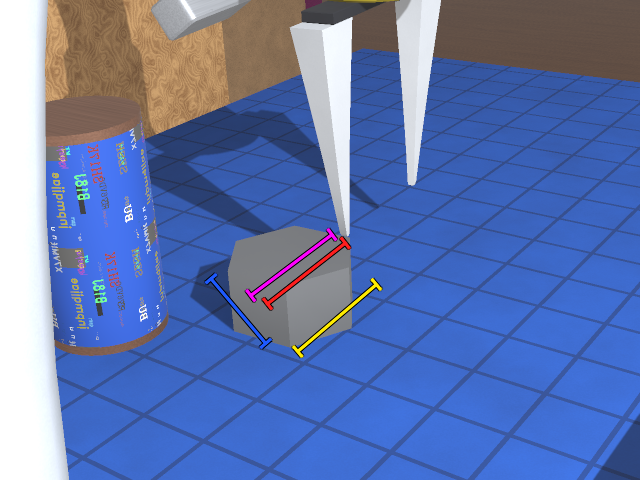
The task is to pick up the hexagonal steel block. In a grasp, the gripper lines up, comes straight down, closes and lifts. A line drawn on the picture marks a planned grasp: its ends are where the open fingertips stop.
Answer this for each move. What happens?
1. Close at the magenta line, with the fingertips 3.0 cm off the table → It's held firmly, and lifts cleanly.
